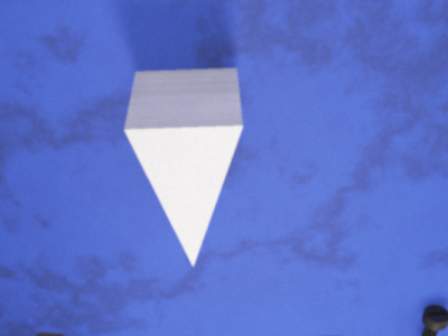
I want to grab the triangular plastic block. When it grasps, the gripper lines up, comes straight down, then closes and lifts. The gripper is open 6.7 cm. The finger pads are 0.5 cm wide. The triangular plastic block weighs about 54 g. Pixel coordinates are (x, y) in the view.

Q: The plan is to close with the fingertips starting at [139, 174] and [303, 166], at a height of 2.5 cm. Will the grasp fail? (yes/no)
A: no
